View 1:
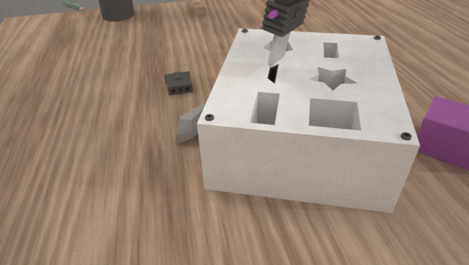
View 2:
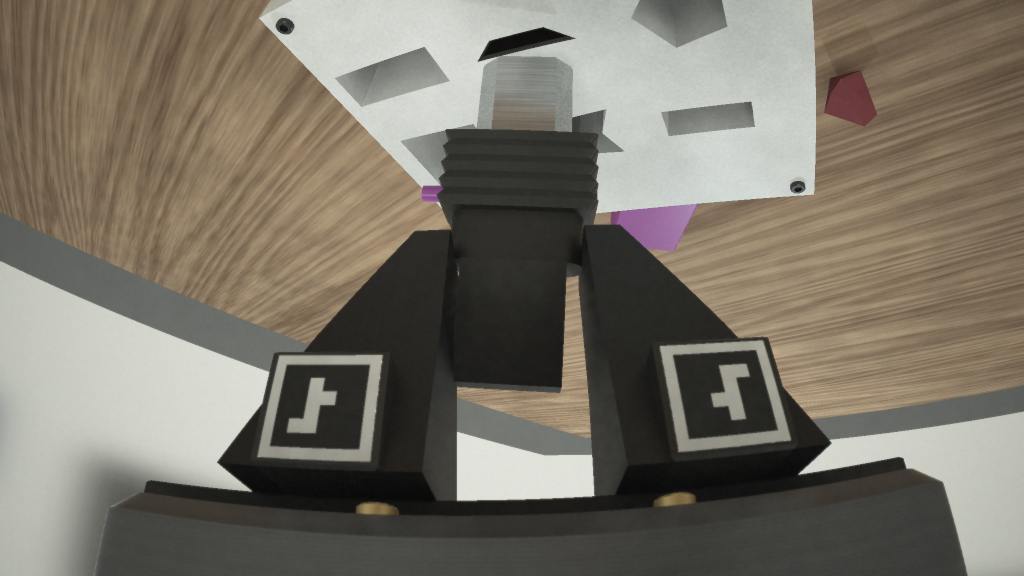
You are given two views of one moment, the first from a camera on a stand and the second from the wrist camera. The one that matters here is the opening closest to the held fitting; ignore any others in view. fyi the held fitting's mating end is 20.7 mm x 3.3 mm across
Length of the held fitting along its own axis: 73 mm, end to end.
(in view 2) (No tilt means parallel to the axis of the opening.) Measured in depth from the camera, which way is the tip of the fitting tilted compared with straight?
Toward the camera
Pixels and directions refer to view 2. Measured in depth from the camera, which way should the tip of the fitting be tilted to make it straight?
Away from the camera
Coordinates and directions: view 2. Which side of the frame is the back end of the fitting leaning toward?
Right
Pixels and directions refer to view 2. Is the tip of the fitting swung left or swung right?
It's swung left.
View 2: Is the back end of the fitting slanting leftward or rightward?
It slants rightward.
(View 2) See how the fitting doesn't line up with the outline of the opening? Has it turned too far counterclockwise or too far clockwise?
clockwise
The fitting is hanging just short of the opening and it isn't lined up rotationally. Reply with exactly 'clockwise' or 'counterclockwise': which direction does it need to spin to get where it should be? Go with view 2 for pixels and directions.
counterclockwise
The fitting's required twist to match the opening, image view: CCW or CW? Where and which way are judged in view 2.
CCW
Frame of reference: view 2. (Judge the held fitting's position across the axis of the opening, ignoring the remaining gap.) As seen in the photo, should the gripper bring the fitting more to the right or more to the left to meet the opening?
It should bring it more to the left.
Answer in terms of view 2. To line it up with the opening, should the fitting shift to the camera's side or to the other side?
the other side
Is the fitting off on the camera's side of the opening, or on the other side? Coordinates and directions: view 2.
the camera's side
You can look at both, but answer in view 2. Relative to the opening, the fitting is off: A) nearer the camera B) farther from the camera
A
